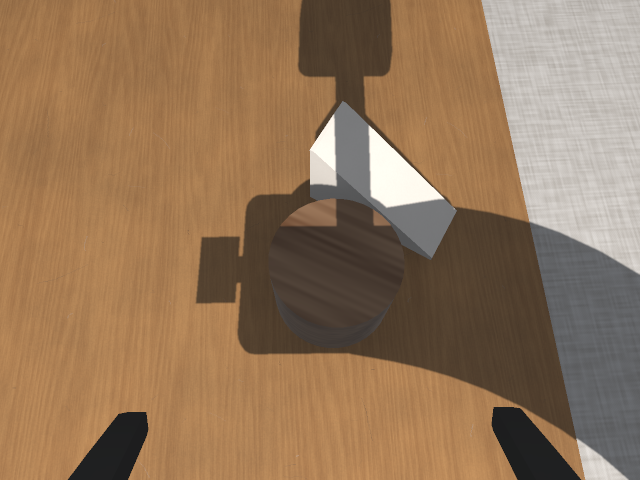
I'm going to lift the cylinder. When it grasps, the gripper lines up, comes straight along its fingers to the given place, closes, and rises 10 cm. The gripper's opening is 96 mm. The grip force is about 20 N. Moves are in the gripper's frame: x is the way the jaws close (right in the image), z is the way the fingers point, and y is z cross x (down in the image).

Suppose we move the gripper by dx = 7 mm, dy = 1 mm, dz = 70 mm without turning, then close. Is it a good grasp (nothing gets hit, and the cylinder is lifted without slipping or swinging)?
No

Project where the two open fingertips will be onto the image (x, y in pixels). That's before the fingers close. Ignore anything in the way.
(215, 311) and (451, 308)
